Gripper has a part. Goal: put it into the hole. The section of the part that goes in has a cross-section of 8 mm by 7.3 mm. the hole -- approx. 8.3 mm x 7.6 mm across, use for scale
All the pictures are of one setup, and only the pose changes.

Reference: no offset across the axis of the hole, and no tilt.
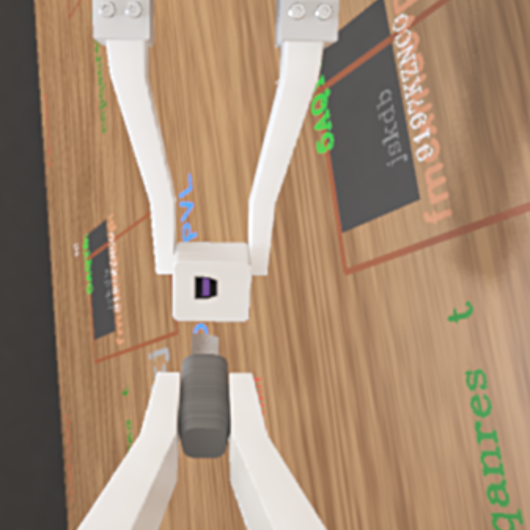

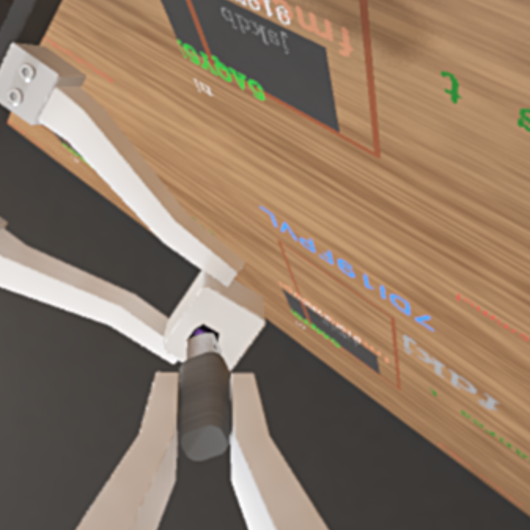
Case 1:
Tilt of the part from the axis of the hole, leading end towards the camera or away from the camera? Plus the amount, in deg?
3° towards

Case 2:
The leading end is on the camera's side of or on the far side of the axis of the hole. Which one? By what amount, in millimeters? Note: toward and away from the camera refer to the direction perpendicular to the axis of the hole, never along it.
3.4 mm to the camera's side
